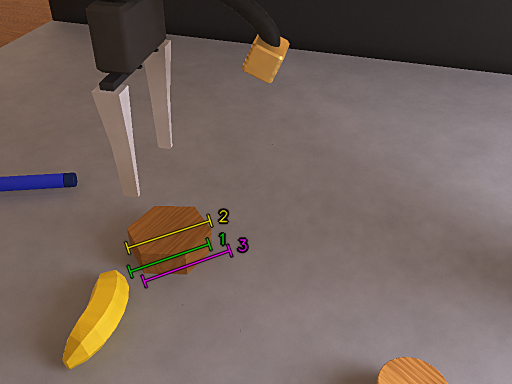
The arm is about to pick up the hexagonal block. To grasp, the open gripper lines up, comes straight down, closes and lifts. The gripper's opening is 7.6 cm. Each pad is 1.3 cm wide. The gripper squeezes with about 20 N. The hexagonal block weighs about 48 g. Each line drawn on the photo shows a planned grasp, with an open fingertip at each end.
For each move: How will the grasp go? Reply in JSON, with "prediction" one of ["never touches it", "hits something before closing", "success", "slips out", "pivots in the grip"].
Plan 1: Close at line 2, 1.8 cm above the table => {"prediction": "success"}
